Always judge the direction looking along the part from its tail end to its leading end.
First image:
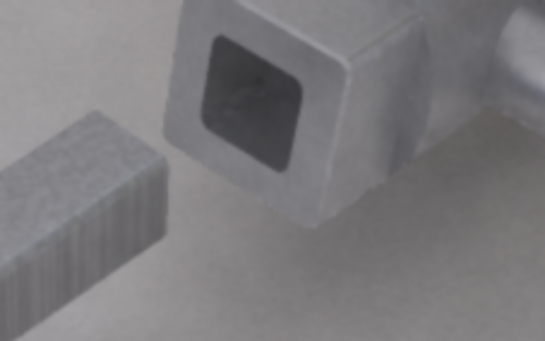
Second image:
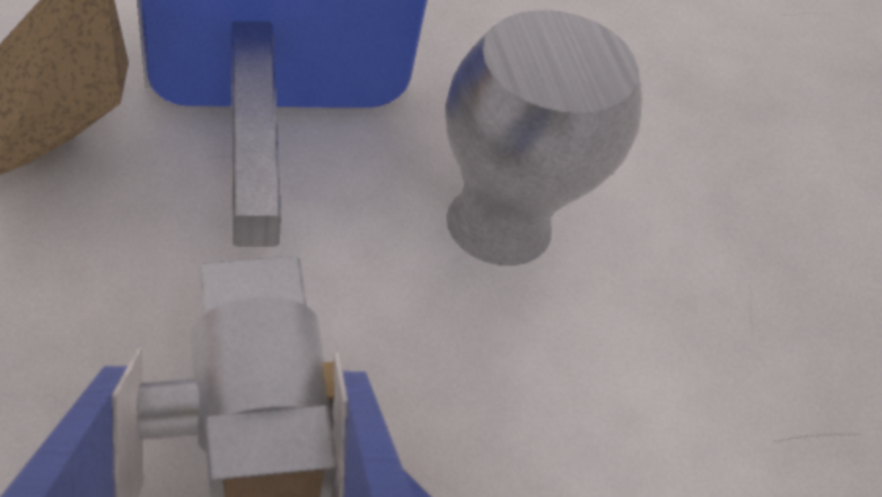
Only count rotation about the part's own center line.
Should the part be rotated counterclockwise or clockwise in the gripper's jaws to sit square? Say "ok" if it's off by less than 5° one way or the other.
ok
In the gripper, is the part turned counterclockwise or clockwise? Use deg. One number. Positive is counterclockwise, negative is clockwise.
-1
